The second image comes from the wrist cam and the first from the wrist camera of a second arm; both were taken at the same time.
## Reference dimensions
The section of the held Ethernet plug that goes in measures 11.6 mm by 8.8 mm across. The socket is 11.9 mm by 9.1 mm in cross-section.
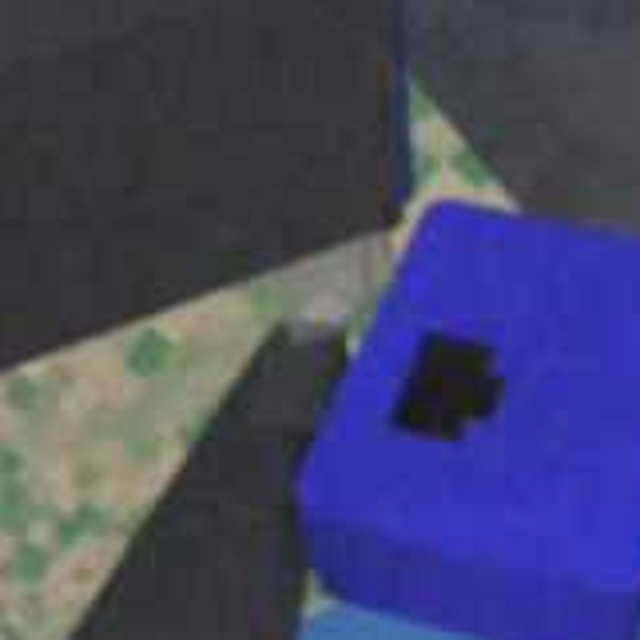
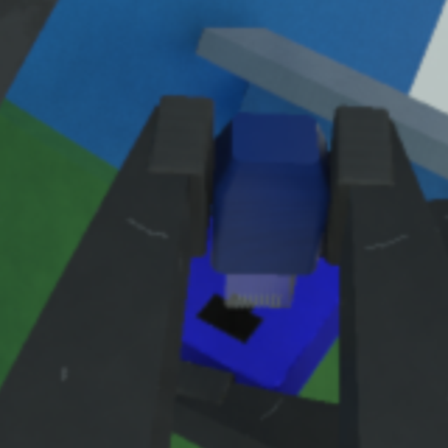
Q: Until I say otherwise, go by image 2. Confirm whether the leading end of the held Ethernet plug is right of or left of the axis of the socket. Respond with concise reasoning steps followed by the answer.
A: Tip at (257, 292), socket at (229, 318)
Gap along the axis ≈ 24.9 mm
Pushed straight in, it lands at (257, 360)
Its miss has a component of 26.8 px right
Scale that way ≈ 4.92 px/mm
Offset = 26.8 / 4.92 = 5.4 mm
So: Right
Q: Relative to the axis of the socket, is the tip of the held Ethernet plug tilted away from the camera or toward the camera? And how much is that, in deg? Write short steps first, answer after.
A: If it were straight, the held Ethernet plug would be seen about 34° from end-on
It's seen about 33° from end-on
Its back end leans 34 - 33 = 1° toward the camera, so its tip points away from the camera
So: Away, 1°
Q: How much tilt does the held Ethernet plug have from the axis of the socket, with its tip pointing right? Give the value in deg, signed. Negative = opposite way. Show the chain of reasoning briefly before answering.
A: Tip at (257, 292)
30 mm back along its center line: (269, 185)
If it were straight, that would be at (257, 182)
The difference has a component of 12.4 px right
At about 6.55 px/mm, that's 12.4 / 6.55 = 1.9 mm
Its back end leans asin(1.9 / 30) = 4° that way, so its tip points left
So: -4
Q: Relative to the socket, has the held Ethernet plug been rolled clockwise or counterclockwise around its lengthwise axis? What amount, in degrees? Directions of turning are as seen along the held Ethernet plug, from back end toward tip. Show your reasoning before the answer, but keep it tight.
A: Across its tip, its midline runs from (224, 291) to (289, 292)
Matched to the socket, that would run from (230, 276) to (285, 307)
So it's rolled about 33° counterclockwise
So: Counterclockwise, 33°
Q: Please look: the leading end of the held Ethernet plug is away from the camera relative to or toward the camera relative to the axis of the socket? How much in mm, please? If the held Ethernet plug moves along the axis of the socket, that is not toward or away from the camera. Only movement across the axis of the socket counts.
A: Toward, 10.5 mm
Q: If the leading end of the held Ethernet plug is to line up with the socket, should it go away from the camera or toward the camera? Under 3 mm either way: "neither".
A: Away
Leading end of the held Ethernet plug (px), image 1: (319, 277)
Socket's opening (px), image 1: (441, 384)
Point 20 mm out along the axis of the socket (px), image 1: (433, 242)
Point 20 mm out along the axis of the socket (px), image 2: (226, 262)
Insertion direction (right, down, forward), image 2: [-0.03, 0.77, 0.63]
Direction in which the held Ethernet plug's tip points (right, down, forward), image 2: [-0.10, 0.76, 0.64]
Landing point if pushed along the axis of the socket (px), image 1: (349, 456)
